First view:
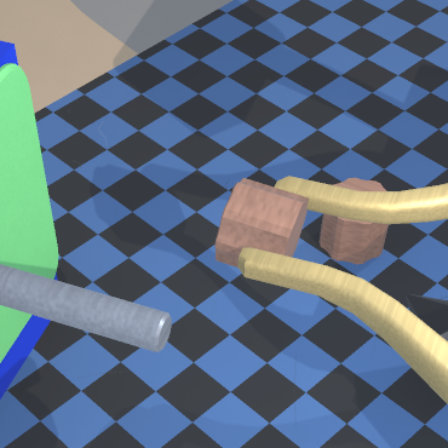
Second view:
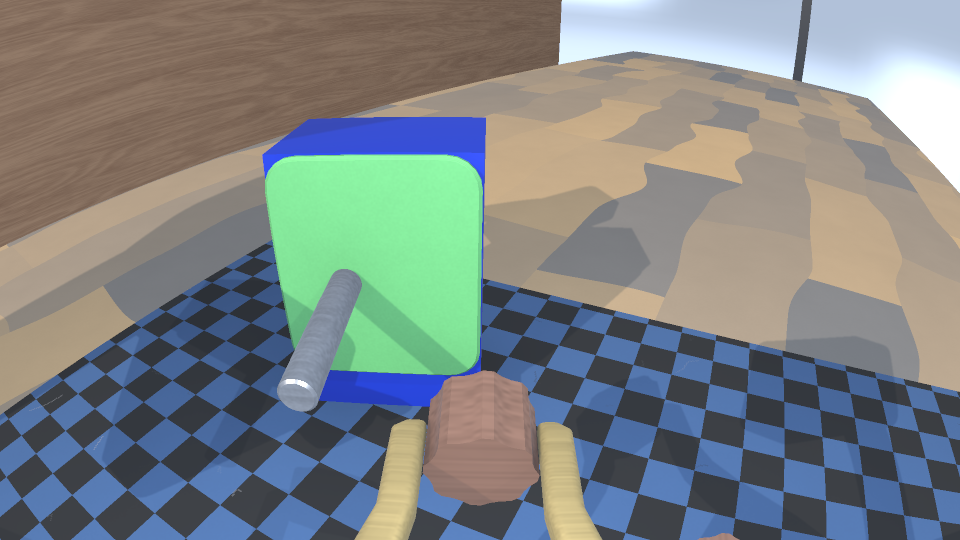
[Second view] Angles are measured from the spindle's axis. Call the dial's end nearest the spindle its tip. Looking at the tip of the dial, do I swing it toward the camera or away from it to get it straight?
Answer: Away
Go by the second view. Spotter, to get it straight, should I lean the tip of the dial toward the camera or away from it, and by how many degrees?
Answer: Away from the camera, 4°
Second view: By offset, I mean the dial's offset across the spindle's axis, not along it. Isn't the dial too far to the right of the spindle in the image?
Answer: Yes
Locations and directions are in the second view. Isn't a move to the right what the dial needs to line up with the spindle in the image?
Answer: No
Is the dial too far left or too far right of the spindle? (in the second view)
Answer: right
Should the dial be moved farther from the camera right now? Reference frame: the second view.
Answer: Yes
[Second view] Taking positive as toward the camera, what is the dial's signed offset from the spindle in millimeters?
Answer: +9.5 mm
